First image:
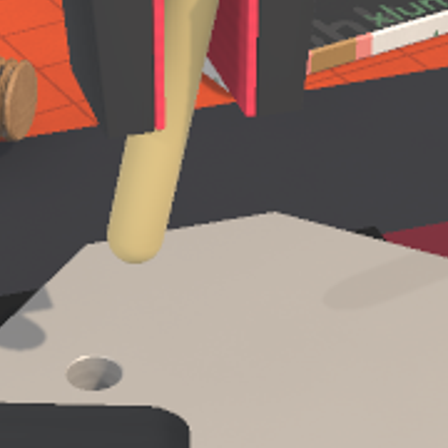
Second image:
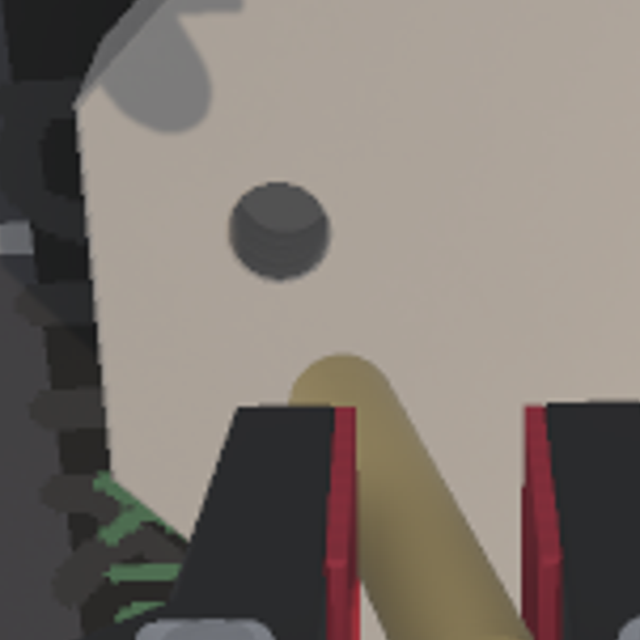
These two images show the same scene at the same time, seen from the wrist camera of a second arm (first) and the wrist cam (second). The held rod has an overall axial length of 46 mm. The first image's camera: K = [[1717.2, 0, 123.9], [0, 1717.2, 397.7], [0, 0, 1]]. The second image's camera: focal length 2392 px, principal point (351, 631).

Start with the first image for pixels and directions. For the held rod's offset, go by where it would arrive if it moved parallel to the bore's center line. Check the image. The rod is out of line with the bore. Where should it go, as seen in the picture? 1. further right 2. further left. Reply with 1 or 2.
2
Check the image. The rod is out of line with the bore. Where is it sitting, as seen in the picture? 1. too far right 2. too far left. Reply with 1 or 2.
1
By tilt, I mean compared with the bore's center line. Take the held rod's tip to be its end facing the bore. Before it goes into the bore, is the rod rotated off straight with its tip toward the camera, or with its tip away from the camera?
It's rotated with its tip toward the camera.
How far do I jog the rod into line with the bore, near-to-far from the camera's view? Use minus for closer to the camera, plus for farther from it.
+3.2 mm
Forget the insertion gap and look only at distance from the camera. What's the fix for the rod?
Move it away from the camera.
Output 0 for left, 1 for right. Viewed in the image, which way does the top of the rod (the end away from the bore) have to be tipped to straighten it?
0
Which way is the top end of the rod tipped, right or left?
It's tipped right.
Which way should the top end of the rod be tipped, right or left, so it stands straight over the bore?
It should be tipped left.
